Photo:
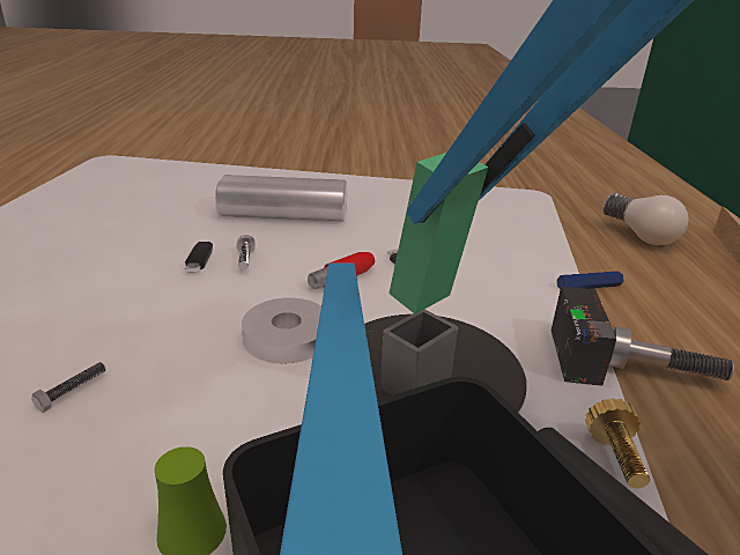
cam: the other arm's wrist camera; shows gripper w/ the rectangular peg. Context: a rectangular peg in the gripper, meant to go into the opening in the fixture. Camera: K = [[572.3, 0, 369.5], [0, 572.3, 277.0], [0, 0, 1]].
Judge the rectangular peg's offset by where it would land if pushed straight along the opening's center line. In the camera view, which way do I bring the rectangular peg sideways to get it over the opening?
To the right
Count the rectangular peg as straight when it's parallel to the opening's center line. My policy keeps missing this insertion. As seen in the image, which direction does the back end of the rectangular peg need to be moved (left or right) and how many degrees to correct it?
Left, 7 degrees
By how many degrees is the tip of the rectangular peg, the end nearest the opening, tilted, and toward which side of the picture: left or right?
7° to the left
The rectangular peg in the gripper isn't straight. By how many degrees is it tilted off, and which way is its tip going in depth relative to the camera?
8°, tip away from the camera
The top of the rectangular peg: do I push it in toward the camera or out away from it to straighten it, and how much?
Out away from the camera, 8 degrees
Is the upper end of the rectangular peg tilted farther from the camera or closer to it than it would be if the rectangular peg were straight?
closer
